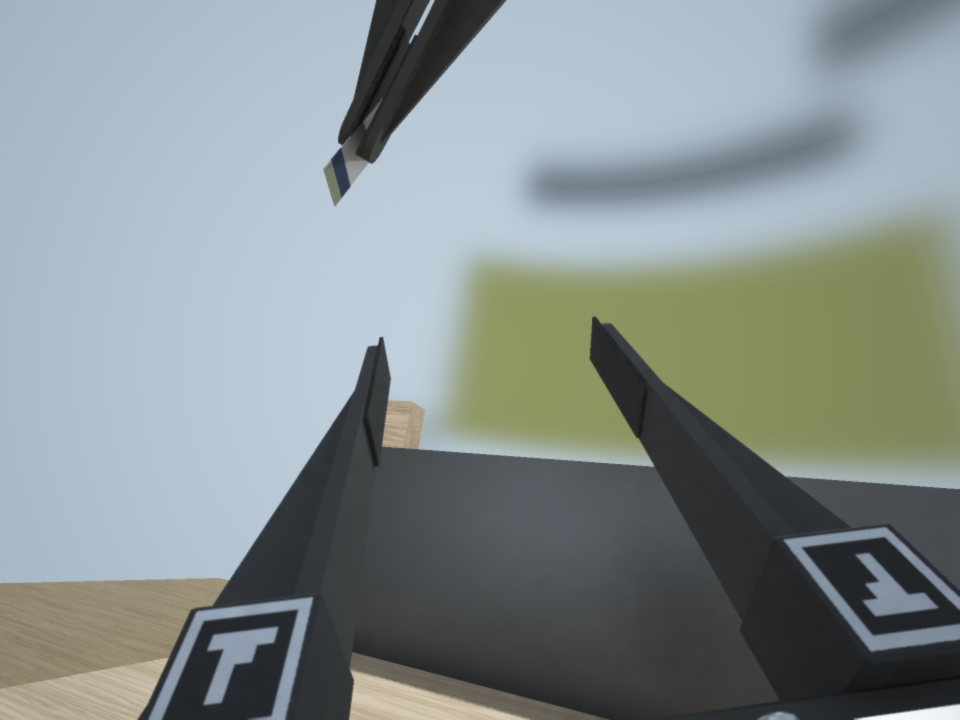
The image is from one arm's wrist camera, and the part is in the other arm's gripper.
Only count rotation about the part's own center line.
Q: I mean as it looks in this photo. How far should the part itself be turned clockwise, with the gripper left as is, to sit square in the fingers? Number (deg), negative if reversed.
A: 18
